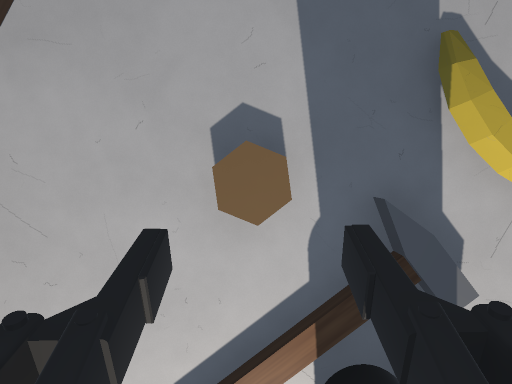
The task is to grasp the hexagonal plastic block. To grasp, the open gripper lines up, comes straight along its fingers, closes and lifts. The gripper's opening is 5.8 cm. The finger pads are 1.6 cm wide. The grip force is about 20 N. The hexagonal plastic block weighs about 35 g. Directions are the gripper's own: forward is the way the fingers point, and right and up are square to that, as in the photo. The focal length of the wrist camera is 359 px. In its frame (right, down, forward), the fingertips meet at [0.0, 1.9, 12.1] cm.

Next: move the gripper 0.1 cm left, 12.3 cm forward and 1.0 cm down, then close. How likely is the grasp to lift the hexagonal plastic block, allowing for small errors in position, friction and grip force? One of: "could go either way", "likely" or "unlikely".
could go either way

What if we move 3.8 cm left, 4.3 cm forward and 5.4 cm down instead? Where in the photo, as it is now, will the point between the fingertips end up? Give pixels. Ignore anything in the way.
[182, 295]

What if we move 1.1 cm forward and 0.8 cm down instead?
[256, 249]

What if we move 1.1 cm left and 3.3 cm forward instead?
[228, 206]

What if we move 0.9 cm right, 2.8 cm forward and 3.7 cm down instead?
[277, 284]

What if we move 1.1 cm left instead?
[224, 247]

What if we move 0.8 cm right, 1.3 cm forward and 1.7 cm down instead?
[278, 266]

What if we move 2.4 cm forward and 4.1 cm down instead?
[257, 297]
